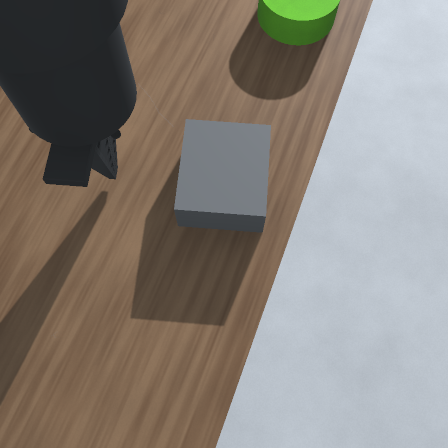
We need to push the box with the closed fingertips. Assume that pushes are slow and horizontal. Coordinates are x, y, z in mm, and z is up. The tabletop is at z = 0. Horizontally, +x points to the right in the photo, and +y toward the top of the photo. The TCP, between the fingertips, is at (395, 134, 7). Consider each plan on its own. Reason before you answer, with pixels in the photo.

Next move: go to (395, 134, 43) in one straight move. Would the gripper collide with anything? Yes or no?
Path of the gripper's tip: (113, 173) to (100, 143)
Height above the table: 7 mm to 43 mm
Nothing is in the way.
Answer: No

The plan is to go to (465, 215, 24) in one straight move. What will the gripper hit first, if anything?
Path of the gripper's tip: (113, 173) to (221, 55)
Height above the table: 7 mm to 24 mm
Nothing is in the way.
Answer: Nothing

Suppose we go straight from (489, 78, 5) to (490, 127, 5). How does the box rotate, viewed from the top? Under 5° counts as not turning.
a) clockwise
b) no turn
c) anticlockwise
Center of mass: (224, 175)
Path: (260, 256) to (260, 184)
Looking along the push, its line passes 24 mm right of the center of mass.
Pushing on the right turns it counterclockwise.
Answer: c

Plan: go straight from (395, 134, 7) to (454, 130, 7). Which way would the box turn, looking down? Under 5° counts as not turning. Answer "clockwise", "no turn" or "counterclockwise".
Center of mass: (224, 175)
Path: (113, 173) to (205, 180)
Looking along the push, its line passes 1 mm right of the center of mass.
That leaves almost no lever to turn it.
Answer: no turn

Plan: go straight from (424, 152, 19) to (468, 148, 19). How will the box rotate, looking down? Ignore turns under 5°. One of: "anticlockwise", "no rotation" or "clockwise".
Center of mass: (224, 175)
Path: (158, 140) to (225, 145)
Looking along the push, its line passes 19 mm left of the center of mass.
Pushing on the left turns it clockwise.
Answer: clockwise

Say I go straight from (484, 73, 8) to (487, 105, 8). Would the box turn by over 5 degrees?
Center of mass: (224, 175)
Path: (252, 264) to (255, 214)
Looking along the push, its line passes 22 mm right of the center of mass.
Pushing on the right turns it counterclockwise.
Answer: Yes

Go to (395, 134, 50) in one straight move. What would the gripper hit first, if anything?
Path of the gripper's tip: (113, 173) to (97, 137)
Height above the table: 7 mm to 50 mm
Nothing is in the way.
Answer: Nothing
